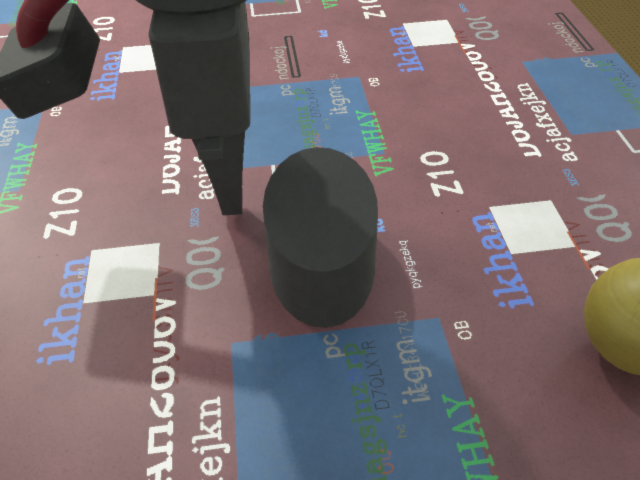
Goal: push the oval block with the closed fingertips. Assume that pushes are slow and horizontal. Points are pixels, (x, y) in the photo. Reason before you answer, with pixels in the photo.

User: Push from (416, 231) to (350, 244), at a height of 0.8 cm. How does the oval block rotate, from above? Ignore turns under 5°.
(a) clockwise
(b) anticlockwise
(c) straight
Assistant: Center of mass: (320, 232)
The line of the push goes through the center of mass.
That leaves almost no lever to turn it.
Answer: c
